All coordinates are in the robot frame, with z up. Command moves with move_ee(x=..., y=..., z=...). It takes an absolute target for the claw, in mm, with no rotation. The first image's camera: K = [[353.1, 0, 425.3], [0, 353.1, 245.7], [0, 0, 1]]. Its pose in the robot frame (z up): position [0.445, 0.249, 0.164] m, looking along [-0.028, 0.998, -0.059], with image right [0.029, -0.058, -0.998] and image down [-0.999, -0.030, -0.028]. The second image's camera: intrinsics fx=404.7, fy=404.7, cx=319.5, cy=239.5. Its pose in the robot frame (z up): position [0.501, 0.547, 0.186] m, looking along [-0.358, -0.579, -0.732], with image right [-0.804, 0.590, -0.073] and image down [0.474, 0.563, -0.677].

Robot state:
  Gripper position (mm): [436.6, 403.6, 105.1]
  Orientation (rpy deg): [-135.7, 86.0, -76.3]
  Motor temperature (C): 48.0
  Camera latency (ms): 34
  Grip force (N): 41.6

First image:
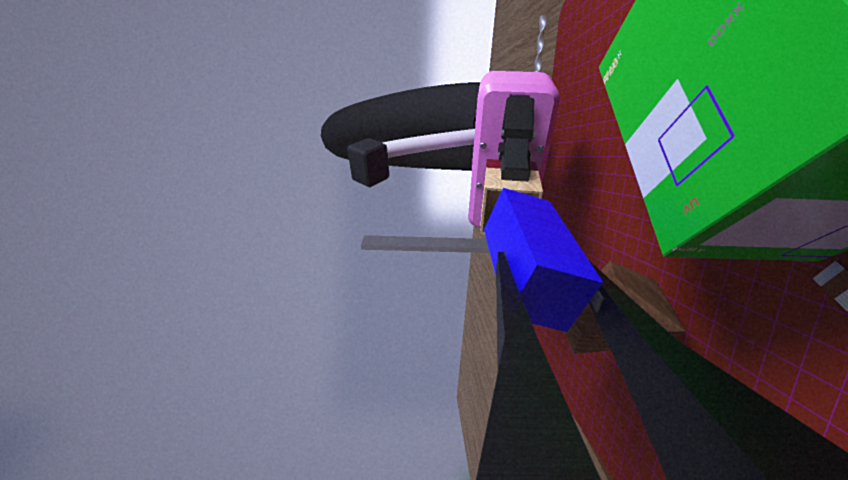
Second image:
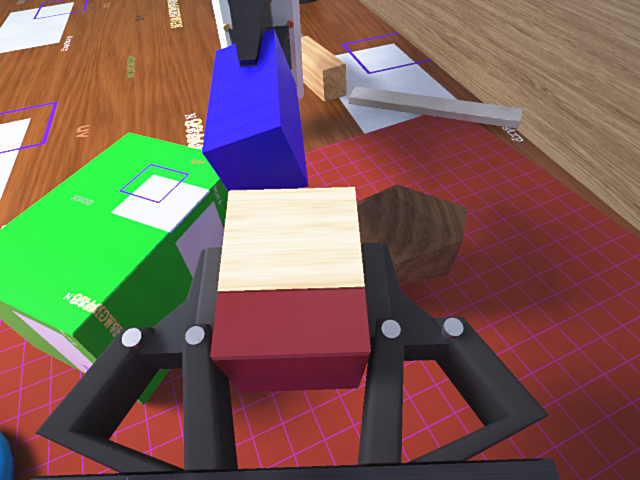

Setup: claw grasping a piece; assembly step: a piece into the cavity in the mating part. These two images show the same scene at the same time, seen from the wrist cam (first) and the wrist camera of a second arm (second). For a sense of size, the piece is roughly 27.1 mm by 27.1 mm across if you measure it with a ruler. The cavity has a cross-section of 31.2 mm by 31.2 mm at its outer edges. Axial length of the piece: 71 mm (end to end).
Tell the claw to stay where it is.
move_ee(x=436.6, y=403.6, z=105.1)
